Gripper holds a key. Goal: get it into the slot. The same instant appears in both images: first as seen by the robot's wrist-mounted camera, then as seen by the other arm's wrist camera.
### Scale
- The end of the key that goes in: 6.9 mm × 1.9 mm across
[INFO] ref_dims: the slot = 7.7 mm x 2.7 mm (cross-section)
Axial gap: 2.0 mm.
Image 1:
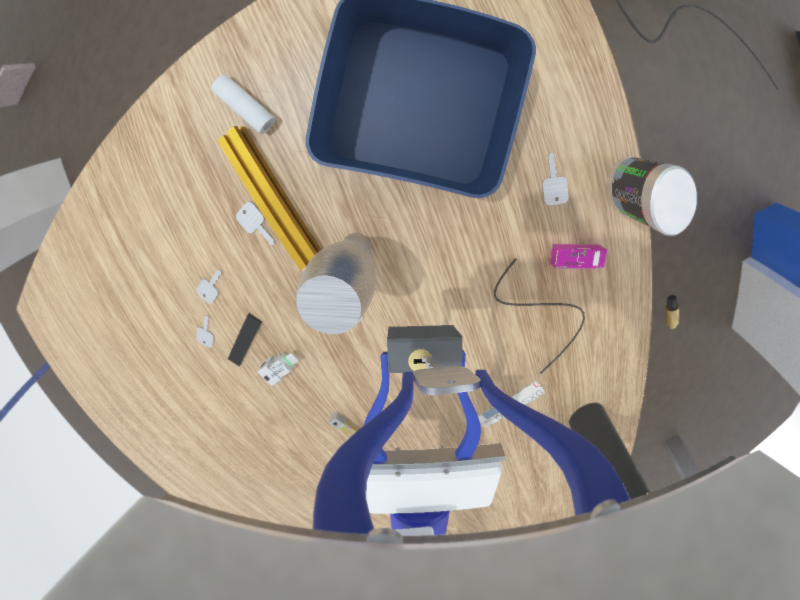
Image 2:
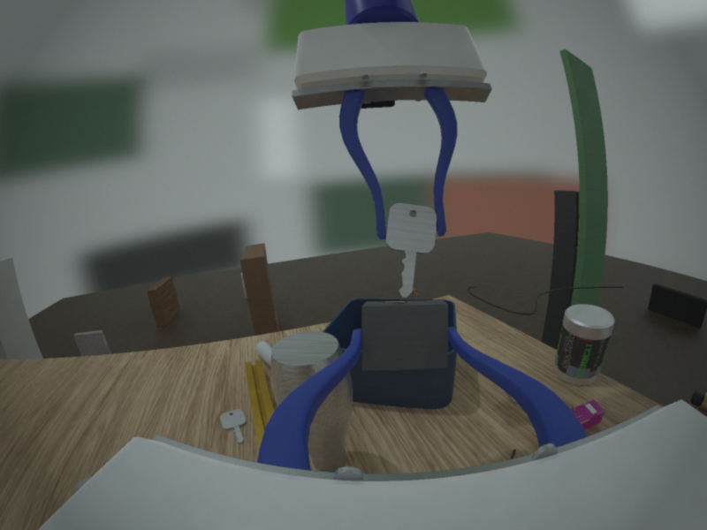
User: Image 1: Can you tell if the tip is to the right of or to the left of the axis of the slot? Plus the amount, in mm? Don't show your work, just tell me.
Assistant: 3.2 mm right

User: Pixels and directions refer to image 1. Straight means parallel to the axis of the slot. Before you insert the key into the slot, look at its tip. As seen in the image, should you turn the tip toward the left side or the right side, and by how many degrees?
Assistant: The right side, 9 degrees

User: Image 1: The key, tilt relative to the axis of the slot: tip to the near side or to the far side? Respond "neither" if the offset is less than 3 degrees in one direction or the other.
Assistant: neither

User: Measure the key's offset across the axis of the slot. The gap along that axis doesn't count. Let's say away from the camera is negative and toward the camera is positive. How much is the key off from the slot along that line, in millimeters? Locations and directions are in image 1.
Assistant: +1.8 mm

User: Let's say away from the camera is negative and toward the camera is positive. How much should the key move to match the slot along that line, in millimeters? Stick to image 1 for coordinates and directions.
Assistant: -1.8 mm
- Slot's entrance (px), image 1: (420, 361)
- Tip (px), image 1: (426, 357)
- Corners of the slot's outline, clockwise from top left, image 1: (413, 358), (428, 358), (428, 363), (413, 363)
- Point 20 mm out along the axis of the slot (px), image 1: (423, 374)
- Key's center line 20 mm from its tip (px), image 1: (436, 368)
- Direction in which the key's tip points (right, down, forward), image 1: [-0.16, -0.08, 0.98]
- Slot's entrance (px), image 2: (398, 301)
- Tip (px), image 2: (404, 297)
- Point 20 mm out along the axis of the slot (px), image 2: (397, 259)
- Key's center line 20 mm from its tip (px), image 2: (408, 256)
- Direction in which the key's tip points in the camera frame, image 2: [-0.13, 0.98, -0.15]
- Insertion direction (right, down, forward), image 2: [0.01, 0.99, -0.12]
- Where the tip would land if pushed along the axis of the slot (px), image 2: (404, 301)
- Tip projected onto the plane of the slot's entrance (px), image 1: (426, 356)

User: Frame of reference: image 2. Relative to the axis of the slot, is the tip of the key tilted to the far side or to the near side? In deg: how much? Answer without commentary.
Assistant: 3 degrees to the near side

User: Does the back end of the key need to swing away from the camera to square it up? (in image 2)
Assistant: No
